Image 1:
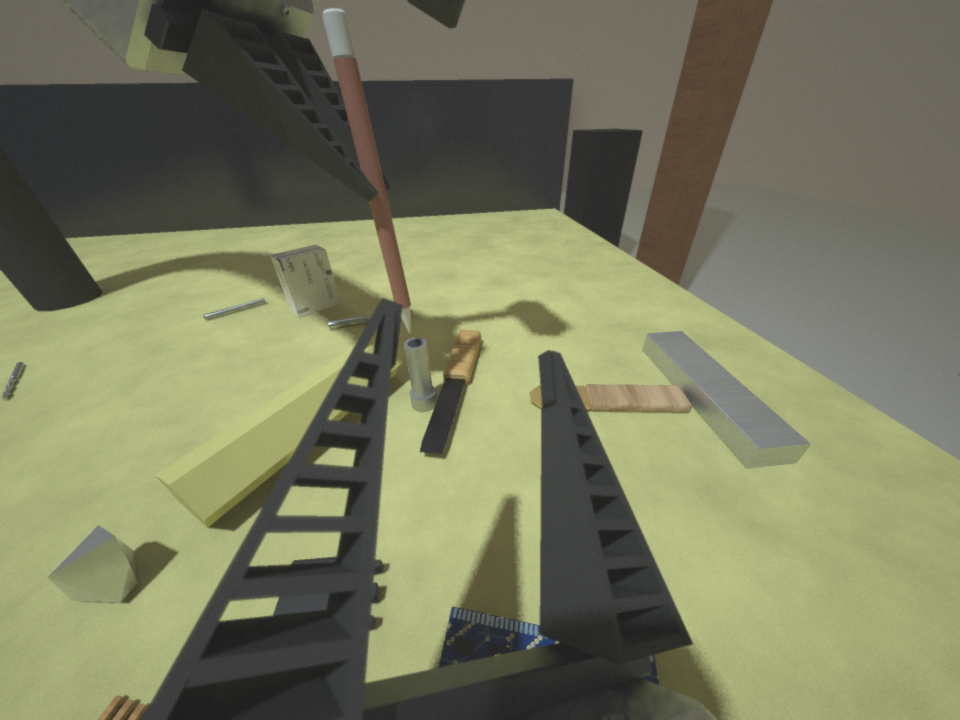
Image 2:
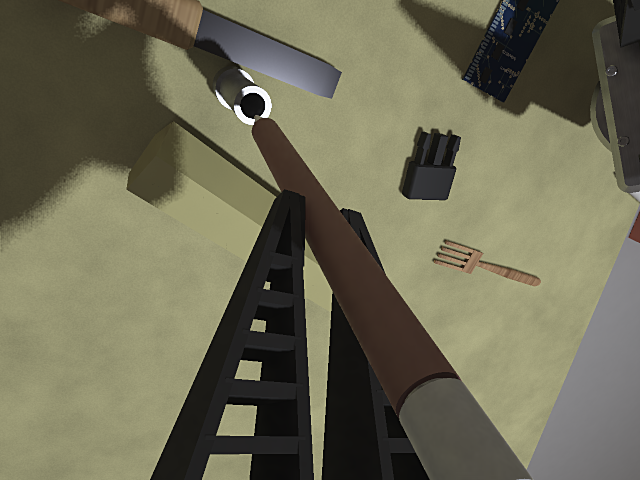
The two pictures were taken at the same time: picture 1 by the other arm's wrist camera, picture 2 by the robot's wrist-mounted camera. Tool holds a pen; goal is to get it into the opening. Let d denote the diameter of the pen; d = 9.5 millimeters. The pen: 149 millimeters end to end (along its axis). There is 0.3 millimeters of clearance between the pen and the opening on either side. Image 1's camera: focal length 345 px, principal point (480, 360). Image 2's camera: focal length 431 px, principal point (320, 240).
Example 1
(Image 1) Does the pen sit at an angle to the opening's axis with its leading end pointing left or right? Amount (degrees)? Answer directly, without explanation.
3.8° right
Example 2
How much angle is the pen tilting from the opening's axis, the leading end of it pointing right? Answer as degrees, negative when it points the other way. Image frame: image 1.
3.8
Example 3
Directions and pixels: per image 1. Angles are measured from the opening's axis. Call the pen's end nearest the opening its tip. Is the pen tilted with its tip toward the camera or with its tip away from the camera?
It's tilted 2.3° with its tip toward the camera.
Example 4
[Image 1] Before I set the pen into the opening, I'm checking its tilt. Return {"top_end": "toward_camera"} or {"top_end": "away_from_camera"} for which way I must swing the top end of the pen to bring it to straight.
{"top_end": "toward_camera"}
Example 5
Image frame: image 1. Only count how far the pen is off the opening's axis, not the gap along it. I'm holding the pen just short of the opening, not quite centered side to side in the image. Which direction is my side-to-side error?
Leftward.
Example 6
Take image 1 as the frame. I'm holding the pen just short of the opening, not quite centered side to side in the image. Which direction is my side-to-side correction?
Rightward.
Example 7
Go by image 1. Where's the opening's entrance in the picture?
(415, 343)
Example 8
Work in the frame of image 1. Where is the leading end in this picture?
(409, 333)
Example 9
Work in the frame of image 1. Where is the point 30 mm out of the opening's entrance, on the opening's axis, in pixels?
(409, 301)
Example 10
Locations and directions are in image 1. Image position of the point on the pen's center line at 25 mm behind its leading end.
(401, 297)
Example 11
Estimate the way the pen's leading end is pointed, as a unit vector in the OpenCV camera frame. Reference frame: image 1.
[0.09, 0.83, 0.56]
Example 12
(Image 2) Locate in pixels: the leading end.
(256, 116)
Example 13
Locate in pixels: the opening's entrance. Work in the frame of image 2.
(252, 105)
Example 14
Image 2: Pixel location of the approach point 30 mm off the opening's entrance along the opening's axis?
(270, 122)
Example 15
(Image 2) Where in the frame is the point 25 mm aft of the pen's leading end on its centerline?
(268, 136)
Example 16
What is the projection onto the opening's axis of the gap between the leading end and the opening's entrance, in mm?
7.7
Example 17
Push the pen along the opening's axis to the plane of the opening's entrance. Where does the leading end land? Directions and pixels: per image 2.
(252, 112)
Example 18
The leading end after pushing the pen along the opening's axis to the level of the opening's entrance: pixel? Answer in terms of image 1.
(411, 343)
